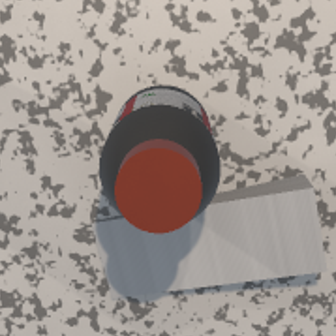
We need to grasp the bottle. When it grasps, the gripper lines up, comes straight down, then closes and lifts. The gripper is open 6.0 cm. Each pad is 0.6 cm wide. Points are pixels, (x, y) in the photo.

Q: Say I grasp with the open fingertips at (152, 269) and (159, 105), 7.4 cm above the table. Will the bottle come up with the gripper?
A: Yes.
